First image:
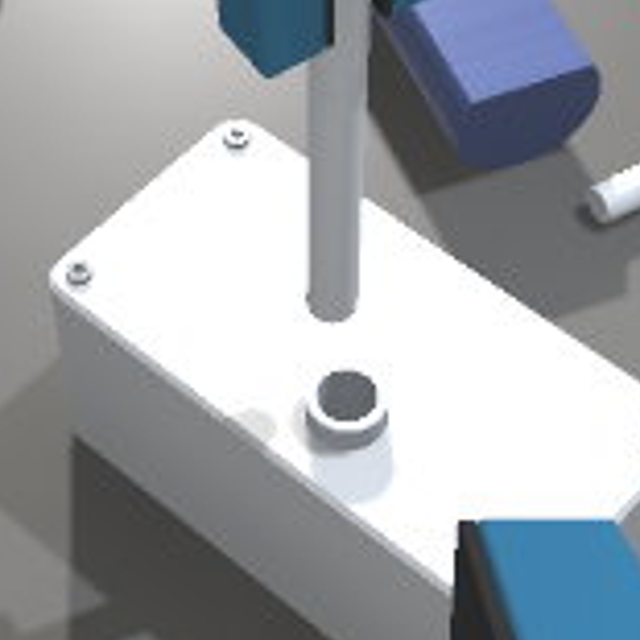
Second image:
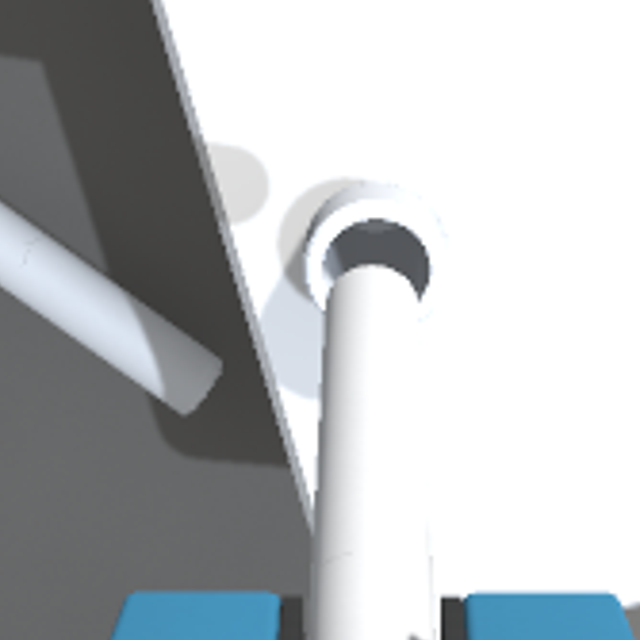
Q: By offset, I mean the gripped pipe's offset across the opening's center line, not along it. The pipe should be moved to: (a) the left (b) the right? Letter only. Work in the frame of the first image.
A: b
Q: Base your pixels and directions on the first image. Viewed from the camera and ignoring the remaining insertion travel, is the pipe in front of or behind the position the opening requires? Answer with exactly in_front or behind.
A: behind
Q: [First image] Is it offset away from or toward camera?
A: Away
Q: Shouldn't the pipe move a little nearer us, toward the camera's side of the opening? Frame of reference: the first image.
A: Yes
